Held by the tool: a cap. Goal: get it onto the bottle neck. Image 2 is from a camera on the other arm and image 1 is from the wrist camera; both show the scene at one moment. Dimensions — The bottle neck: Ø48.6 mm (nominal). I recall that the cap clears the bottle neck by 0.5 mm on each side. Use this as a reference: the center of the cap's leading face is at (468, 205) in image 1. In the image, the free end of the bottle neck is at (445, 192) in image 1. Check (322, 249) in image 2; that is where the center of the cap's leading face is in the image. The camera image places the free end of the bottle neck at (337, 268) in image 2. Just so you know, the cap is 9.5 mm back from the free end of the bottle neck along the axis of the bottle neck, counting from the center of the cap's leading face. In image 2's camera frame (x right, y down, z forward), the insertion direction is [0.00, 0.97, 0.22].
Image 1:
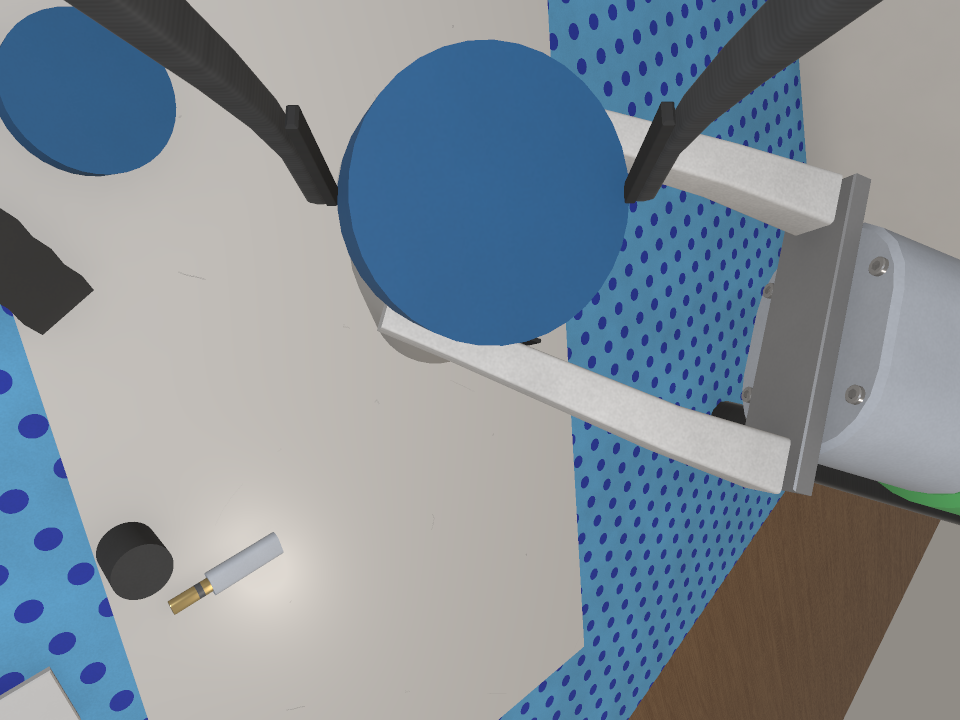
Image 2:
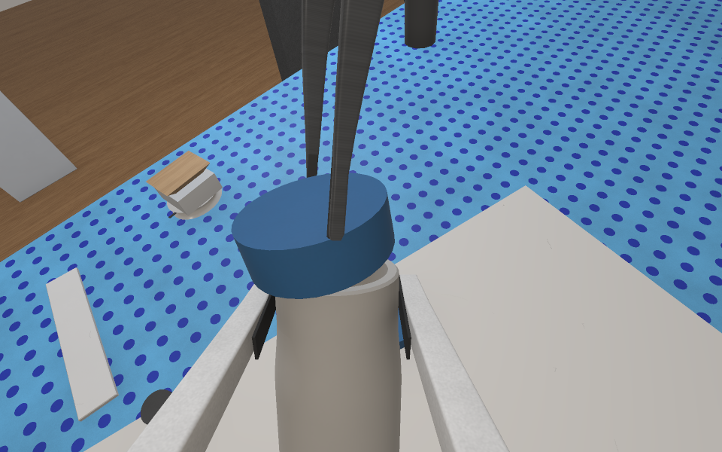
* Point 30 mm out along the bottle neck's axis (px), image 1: (451, 131)
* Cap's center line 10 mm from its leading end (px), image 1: (483, 202)
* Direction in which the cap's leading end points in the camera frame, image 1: [-0.31, -0.16, 0.94]
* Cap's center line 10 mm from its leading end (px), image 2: (315, 226)
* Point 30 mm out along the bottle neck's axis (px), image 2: (336, 191)
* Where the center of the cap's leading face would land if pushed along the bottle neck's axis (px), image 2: (323, 273)
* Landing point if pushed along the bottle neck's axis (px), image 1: (465, 220)
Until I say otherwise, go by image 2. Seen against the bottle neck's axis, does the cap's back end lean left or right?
Left
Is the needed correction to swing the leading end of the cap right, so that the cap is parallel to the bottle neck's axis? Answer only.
No
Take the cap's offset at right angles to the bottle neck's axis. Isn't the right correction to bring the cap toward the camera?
No
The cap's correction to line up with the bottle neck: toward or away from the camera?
Away
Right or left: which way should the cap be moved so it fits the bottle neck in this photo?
right
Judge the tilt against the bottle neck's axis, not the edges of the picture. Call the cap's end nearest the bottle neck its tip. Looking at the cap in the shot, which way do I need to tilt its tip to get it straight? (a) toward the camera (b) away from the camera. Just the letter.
a
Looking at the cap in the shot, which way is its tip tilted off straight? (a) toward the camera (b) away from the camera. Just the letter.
b
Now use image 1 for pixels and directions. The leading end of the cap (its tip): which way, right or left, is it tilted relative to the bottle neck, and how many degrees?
Left, 15.2°
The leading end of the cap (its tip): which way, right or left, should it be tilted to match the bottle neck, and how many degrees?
Right, 15.2°
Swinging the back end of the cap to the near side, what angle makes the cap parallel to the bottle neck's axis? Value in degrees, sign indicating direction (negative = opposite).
-13.2
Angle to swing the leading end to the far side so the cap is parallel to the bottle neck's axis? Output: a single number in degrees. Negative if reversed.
-13.2
